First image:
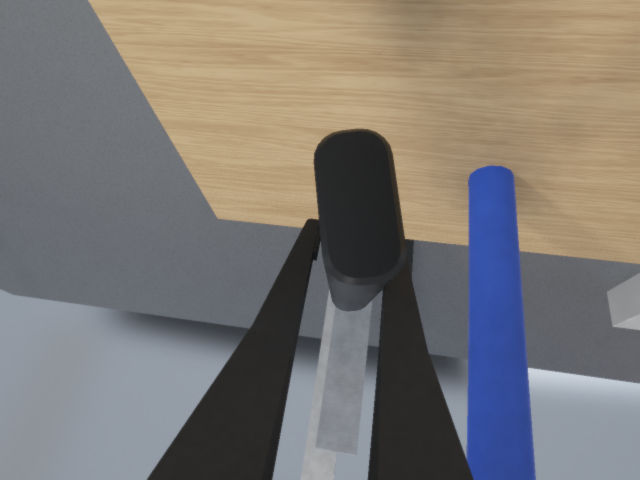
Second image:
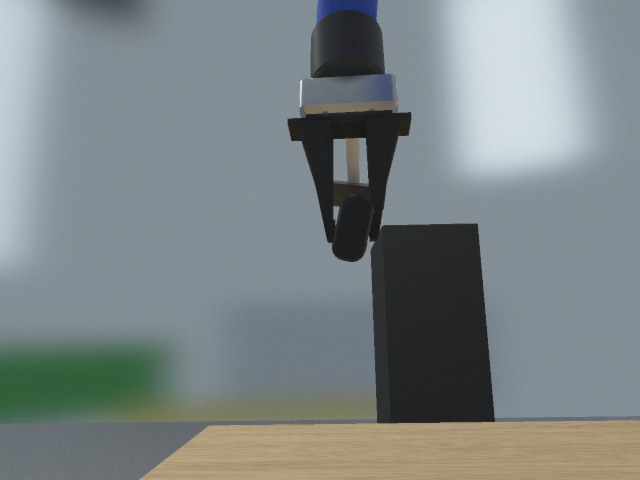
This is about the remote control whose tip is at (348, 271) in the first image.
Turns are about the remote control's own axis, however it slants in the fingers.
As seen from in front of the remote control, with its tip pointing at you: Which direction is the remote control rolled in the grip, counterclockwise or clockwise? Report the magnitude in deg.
13° clockwise
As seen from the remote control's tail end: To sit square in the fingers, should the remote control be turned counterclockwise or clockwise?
Clockwise
